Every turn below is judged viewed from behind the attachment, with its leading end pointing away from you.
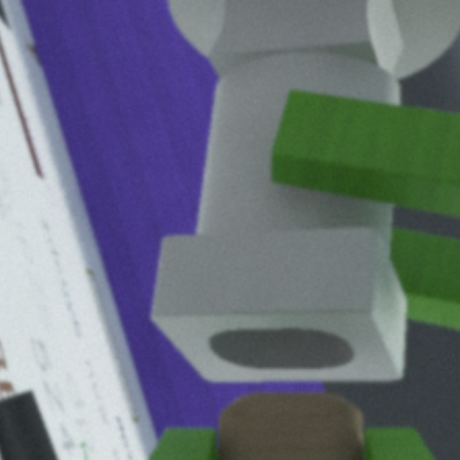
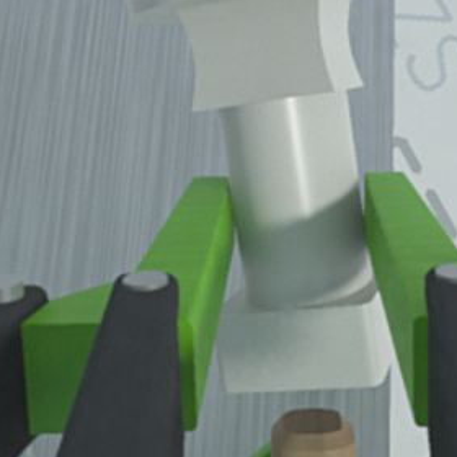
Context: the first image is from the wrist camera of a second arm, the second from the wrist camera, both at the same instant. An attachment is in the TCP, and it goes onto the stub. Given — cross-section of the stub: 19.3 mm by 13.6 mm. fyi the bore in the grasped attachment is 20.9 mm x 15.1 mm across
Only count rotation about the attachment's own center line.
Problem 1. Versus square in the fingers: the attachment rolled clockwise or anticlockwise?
clockwise

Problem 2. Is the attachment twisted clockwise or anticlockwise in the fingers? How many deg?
clockwise, 14 degrees
